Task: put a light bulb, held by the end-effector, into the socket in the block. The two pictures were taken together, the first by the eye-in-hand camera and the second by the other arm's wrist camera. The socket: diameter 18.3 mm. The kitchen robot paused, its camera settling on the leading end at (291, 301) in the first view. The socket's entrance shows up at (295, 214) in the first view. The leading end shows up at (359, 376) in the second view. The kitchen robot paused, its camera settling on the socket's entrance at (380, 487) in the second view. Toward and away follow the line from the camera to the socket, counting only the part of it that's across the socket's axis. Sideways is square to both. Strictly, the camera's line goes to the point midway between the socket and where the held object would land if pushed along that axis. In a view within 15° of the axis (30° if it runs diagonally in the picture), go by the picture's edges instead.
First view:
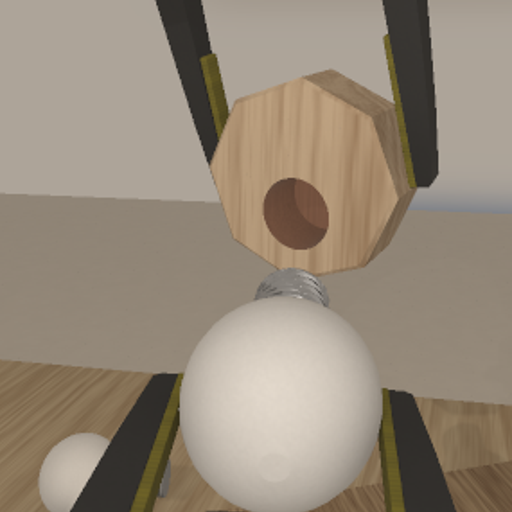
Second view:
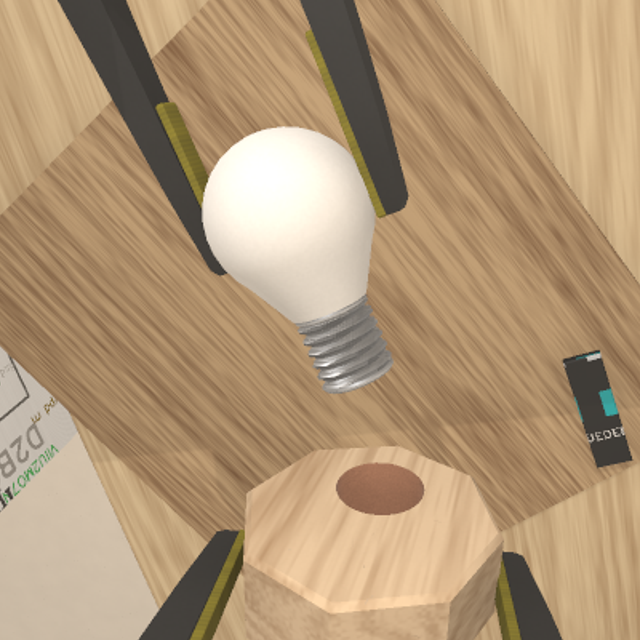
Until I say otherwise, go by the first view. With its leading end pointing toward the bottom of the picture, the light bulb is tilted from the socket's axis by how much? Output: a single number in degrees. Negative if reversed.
-17

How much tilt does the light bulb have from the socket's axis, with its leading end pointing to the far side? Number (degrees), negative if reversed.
19

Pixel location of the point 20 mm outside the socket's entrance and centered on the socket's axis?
(253, 239)

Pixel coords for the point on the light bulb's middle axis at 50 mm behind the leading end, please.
(276, 445)

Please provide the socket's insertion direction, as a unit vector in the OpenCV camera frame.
[0.43, -0.15, 0.89]

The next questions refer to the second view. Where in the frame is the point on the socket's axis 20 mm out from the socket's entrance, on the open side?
(384, 400)

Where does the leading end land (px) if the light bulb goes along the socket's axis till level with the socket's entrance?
(357, 447)

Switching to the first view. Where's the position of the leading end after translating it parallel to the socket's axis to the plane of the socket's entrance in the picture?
(325, 273)

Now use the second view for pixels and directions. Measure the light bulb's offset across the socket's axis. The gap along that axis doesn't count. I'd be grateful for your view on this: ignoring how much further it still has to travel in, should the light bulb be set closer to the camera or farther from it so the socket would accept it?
closer

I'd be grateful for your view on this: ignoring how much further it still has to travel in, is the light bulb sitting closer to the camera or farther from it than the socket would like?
farther

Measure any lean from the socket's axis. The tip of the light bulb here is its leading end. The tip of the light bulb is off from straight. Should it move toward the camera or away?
away

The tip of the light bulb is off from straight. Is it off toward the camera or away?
toward
